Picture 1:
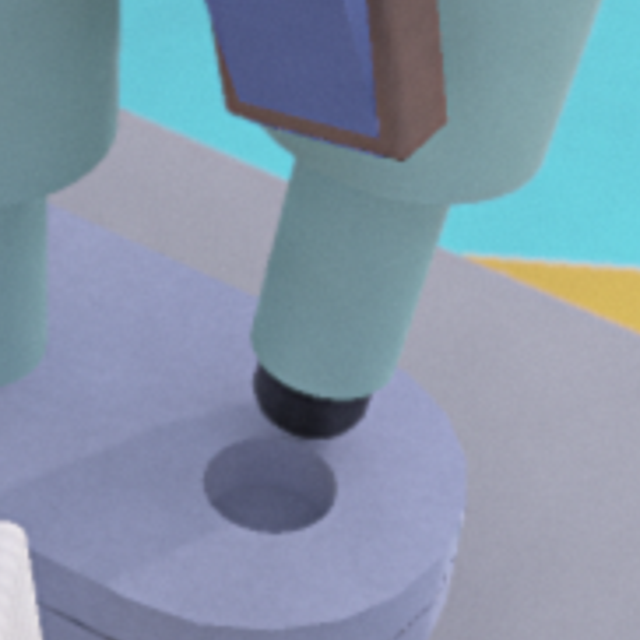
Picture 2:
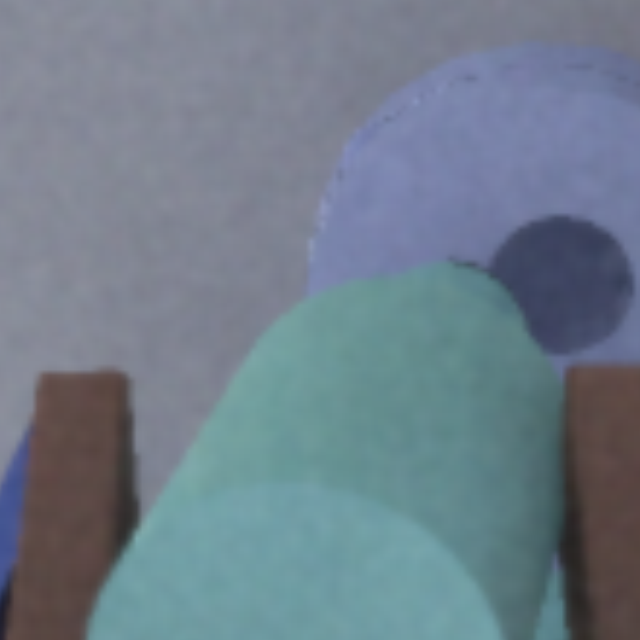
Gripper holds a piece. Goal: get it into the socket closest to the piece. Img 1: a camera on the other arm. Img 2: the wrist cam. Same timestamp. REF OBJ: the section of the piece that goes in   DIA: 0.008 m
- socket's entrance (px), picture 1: (270, 484)
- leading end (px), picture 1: (306, 405)
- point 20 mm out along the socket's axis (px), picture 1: (296, 249)
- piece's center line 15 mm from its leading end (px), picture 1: (358, 229)
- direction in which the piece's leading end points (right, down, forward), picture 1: [-0.24, 0.70, 0.67]
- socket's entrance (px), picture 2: (560, 285)
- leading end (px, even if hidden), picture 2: (456, 319)
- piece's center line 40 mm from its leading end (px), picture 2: (354, 553)
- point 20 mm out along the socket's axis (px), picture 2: (563, 415)
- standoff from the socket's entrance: 2 mm
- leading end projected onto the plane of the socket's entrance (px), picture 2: (457, 308)
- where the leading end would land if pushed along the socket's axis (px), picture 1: (304, 424)
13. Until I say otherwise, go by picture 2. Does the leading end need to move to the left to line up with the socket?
no
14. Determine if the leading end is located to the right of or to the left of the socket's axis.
left
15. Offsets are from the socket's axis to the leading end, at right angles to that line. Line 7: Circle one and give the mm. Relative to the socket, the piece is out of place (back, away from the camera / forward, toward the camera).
Back, away from the camera, 2 mm
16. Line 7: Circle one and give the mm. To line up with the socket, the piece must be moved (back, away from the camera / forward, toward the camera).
Forward, toward the camera, 2 mm
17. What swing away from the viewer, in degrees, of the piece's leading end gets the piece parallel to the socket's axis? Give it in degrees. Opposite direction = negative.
-5
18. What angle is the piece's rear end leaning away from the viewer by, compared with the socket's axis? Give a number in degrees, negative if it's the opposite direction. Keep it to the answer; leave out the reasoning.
-5
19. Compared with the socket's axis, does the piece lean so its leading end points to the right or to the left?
right
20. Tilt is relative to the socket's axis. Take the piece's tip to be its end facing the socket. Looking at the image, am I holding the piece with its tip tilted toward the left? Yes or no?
No
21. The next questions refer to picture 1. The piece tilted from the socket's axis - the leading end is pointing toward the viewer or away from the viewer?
toward
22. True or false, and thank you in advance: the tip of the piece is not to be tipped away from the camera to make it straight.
False
